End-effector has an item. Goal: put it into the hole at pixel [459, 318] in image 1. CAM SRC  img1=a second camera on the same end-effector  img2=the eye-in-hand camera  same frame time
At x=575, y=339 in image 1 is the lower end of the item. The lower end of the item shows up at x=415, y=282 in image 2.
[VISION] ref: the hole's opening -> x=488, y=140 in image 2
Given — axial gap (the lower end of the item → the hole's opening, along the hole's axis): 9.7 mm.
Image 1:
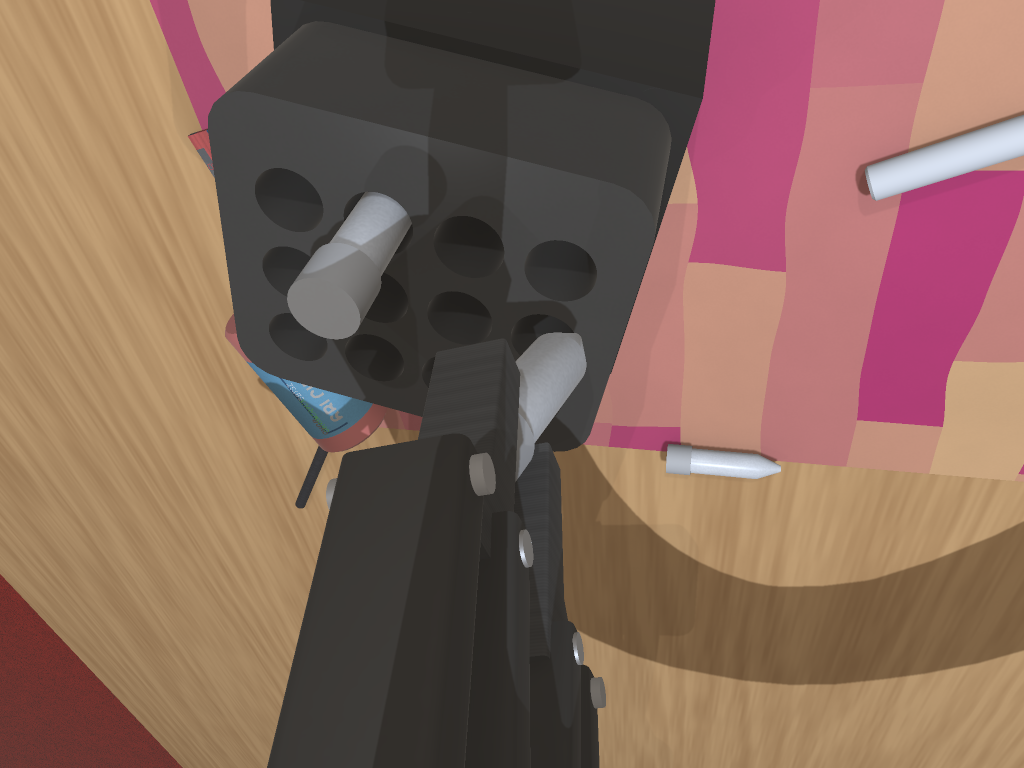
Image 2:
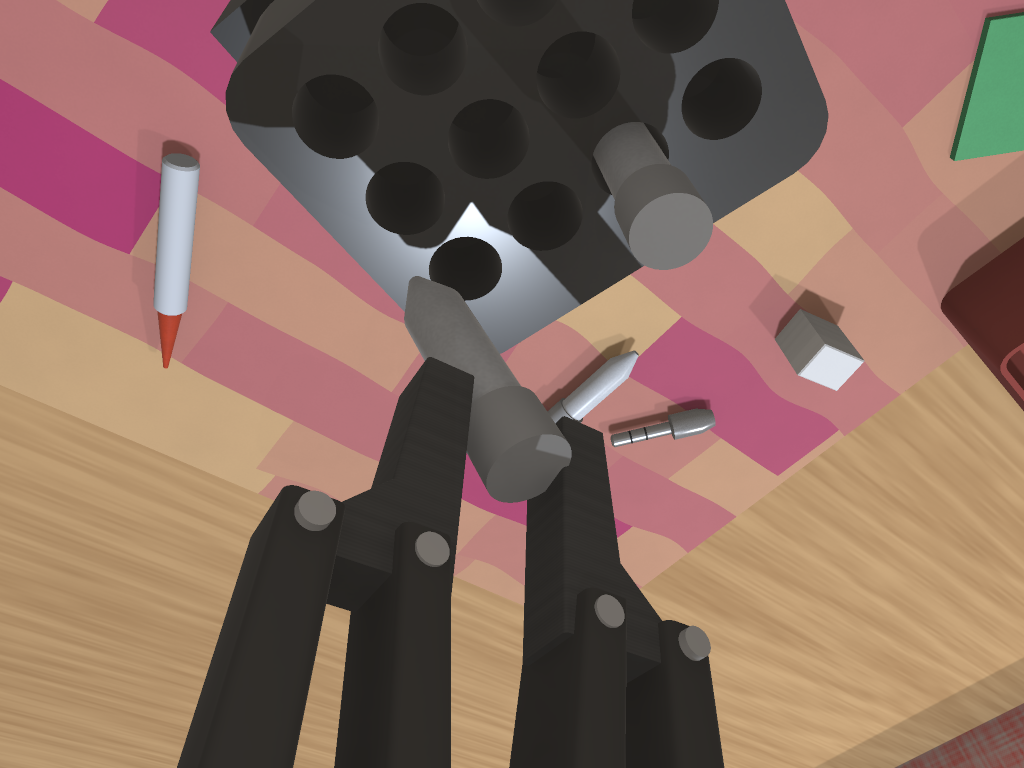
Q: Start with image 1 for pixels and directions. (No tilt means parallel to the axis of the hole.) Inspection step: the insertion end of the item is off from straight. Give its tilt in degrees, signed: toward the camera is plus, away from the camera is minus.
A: -12°

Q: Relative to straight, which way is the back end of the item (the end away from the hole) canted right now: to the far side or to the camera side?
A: Camera side

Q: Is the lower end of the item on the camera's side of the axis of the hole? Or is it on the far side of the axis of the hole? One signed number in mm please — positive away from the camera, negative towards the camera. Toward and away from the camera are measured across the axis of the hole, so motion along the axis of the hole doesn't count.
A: -14

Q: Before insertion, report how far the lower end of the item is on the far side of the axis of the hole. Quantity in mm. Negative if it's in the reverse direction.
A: -14

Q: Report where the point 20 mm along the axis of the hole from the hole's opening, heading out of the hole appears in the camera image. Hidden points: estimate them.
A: x=434, y=377

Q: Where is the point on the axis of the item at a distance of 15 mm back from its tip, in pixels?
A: x=550, y=369

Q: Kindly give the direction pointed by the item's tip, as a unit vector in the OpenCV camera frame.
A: [0.39, -0.44, 0.81]

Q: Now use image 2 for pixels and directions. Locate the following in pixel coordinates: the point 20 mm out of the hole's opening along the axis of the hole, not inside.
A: x=499, y=185

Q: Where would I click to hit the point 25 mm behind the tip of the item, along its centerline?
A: x=462, y=358

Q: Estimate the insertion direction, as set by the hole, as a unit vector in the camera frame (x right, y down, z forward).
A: [-0.11, -0.62, 0.77]

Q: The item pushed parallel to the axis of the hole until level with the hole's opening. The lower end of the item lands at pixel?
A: x=414, y=257

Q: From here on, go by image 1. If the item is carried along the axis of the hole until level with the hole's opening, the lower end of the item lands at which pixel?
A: x=582, y=311

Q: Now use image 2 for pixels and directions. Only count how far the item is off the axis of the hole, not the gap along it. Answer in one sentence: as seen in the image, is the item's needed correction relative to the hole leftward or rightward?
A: Its needed correction is rightward.

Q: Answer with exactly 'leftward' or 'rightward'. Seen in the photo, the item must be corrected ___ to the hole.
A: rightward

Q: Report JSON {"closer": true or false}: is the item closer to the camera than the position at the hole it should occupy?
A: {"closer": false}

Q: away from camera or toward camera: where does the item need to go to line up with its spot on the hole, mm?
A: toward camera, 23 mm

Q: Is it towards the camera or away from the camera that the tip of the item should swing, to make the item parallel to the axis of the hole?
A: Away

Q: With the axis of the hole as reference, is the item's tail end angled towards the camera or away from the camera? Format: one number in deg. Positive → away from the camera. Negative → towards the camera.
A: 5
